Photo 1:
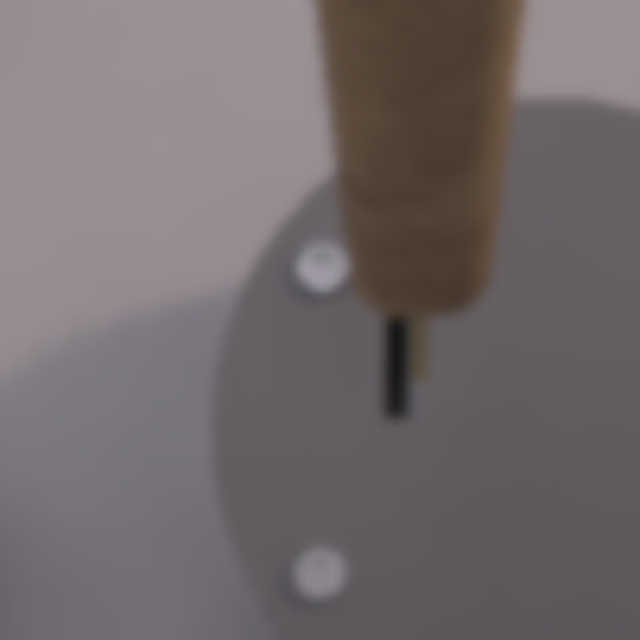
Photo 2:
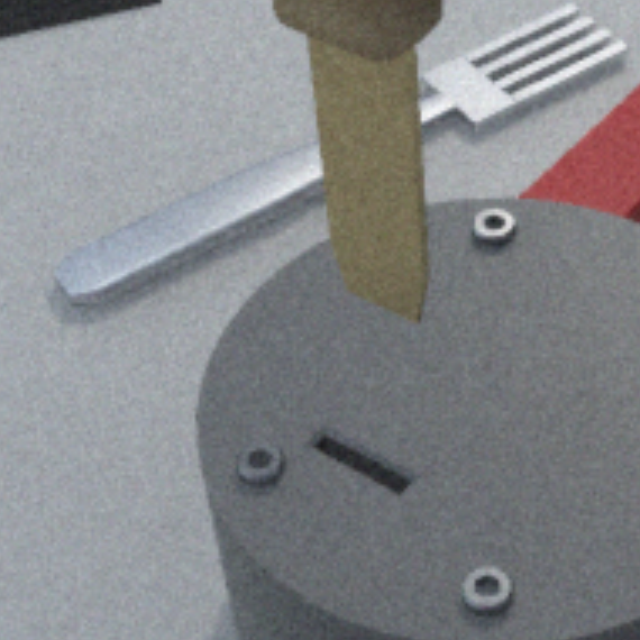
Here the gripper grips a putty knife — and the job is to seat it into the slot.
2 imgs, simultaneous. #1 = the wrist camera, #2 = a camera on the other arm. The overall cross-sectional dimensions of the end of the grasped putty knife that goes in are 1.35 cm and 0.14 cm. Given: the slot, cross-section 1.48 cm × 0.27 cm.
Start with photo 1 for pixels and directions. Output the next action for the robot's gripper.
Move the putty knife 2.5 mm left and 4.0 mm toward the top of the picture. Then push it straight in.
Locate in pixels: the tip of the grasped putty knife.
[419, 332]
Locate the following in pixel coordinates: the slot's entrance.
[396, 355]
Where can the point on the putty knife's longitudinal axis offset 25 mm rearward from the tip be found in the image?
[419, 273]
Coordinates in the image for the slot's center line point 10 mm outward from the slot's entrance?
[395, 336]
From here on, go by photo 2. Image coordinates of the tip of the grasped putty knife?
[383, 305]
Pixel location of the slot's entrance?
[361, 460]
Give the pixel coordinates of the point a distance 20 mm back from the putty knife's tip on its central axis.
[372, 183]
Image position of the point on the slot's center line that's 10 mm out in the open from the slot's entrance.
[356, 410]
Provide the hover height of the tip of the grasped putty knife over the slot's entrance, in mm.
29.5
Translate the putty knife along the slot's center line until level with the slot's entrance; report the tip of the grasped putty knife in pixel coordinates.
[397, 461]
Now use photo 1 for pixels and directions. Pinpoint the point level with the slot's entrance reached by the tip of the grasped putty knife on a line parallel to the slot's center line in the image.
[417, 388]
